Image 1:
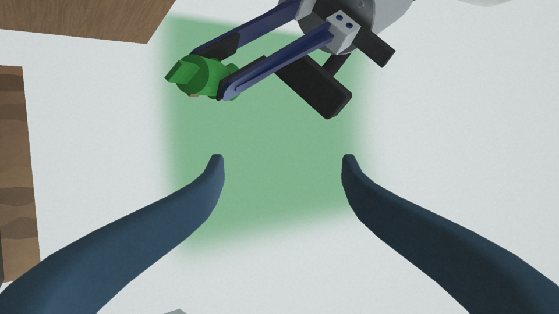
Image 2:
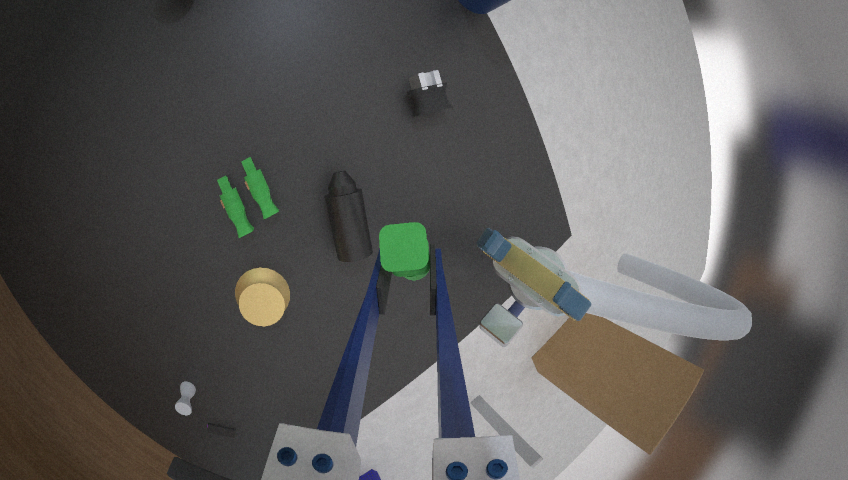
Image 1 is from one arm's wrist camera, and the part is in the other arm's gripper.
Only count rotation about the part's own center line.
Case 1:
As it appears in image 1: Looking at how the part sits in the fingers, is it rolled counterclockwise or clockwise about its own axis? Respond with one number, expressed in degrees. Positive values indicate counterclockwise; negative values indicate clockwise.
-6
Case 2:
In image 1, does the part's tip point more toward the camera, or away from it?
toward
